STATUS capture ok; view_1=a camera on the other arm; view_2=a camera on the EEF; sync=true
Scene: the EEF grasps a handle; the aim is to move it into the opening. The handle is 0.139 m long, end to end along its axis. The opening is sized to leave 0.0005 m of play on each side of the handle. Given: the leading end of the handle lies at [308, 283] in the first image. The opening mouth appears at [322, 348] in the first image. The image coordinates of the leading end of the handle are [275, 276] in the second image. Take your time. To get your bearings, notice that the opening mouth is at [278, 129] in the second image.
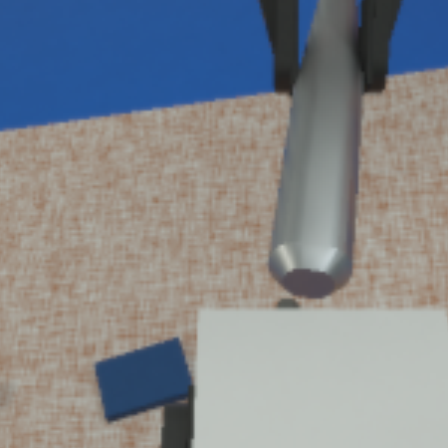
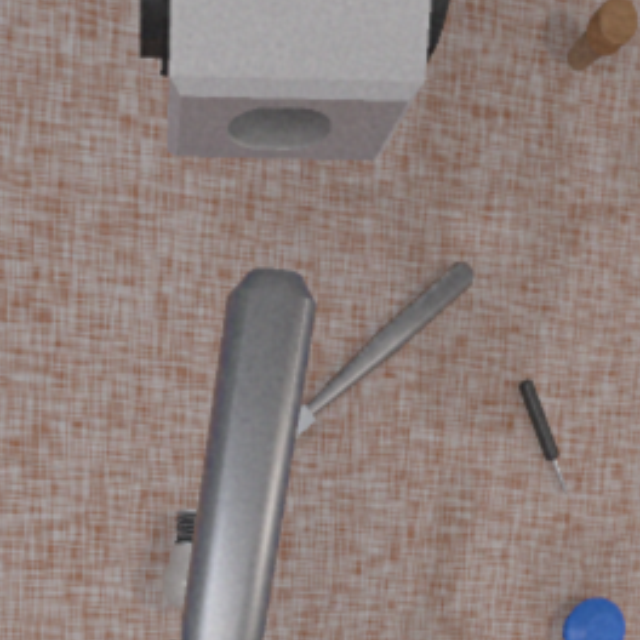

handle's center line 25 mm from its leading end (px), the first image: [318, 191]
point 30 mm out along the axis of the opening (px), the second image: [270, 341]
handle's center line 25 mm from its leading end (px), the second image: [251, 437]
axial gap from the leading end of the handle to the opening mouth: 19.0 mm
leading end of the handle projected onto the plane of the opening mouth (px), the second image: [281, 144]
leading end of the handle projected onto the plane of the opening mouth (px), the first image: [314, 367]

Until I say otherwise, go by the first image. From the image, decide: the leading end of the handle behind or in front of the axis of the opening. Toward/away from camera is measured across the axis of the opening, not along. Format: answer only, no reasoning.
behind

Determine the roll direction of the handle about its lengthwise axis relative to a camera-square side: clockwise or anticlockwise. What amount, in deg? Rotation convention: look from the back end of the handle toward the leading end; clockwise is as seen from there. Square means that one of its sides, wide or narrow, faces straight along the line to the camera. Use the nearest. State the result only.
anticlockwise, 4 deg

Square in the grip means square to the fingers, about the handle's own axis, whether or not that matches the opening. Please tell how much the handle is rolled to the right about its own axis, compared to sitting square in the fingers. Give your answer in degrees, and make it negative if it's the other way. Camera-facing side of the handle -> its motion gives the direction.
6

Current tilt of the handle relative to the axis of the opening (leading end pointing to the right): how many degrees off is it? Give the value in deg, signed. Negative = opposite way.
-7

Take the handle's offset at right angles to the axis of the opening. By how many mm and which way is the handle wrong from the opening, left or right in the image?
1.5 mm left

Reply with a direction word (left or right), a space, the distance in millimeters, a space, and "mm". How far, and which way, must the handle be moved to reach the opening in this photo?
right 1.5 mm

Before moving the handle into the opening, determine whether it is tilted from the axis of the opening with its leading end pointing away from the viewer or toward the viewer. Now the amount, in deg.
toward, 1 deg
